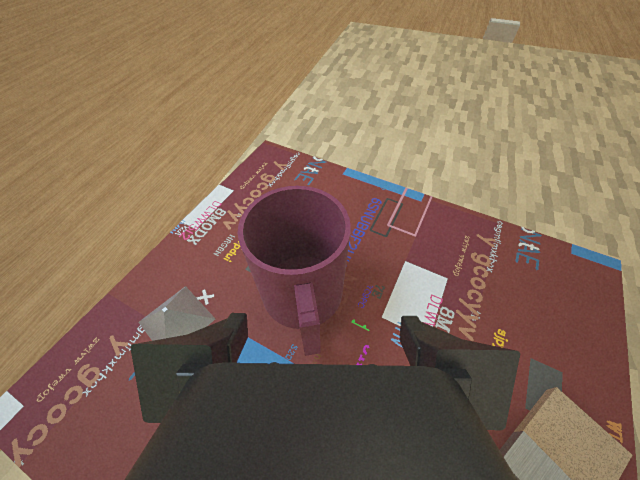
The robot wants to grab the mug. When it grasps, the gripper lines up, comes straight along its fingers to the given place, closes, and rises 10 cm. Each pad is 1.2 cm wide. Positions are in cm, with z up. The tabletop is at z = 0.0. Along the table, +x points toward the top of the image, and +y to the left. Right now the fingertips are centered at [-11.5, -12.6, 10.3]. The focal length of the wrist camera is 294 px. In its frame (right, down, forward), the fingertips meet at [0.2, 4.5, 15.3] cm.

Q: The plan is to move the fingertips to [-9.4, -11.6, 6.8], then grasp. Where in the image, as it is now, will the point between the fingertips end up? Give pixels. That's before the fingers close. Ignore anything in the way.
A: [308, 313]

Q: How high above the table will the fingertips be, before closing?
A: 6.8 cm

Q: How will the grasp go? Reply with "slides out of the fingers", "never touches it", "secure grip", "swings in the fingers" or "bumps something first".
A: secure grip

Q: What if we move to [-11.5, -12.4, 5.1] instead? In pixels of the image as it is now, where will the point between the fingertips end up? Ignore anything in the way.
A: [319, 353]

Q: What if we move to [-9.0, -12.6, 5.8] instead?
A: [323, 313]
